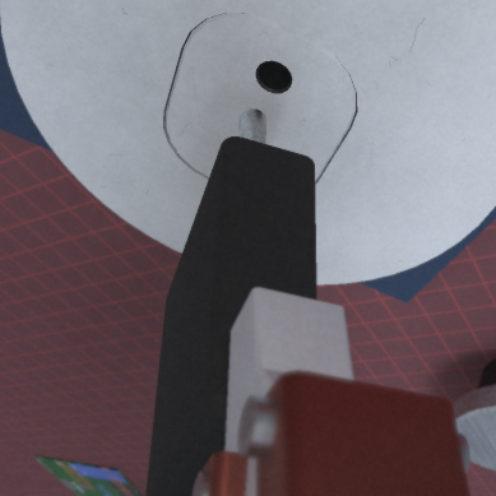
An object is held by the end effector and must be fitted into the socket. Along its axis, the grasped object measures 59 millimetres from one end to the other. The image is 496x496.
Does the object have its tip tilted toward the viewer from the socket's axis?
No

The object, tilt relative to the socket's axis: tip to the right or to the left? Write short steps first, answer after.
Tip at [235, 161]
50 mm back along its center line: [221, 423]
If it were straight, that would be at [146, 420]
The difference has a component of 70.5 px to the right
At about 7.23 px/mm, that's 70.5 / 7.23 = 9.8 mm
Its back end leans asin(9.8 / 50) = 11° that way, so its tip points to the left
=> Left

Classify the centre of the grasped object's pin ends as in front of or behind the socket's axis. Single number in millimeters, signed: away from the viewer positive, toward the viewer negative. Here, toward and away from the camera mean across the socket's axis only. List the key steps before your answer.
Tip at [235, 161], socket at [255, 119]
Gap along the axis ≈ 6.4 mm
Pushed straight in, it lands at [245, 134]
Its miss has a component of 17.8 px away from the viewer
Scale that way ≈ 4.41 px/mm
Offset = 17.8 / 4.41 = 4.0 mm
=> 4.0

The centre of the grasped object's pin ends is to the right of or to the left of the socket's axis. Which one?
Left

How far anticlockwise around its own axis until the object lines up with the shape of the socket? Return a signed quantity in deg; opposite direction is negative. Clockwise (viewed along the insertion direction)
-1
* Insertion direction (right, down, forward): [0.23, -0.88, 0.42]
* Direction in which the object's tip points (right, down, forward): [0.02, -0.88, 0.47]
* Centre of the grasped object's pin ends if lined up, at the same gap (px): [245, 147]
